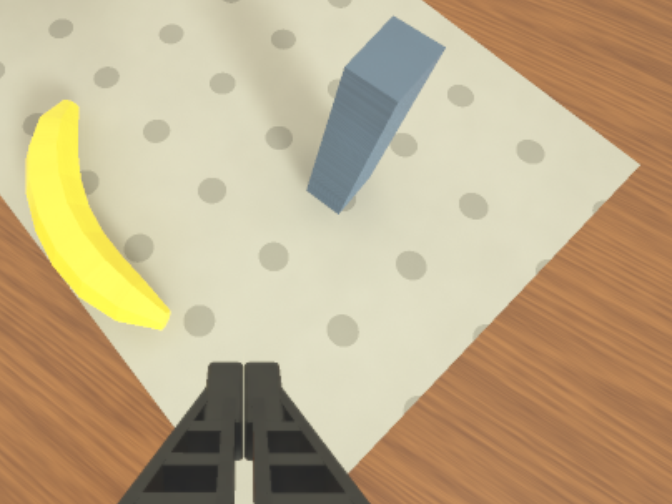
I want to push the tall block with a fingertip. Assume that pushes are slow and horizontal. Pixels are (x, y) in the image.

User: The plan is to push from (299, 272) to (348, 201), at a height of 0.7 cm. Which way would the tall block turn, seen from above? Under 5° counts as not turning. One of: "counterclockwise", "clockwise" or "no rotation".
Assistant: counterclockwise
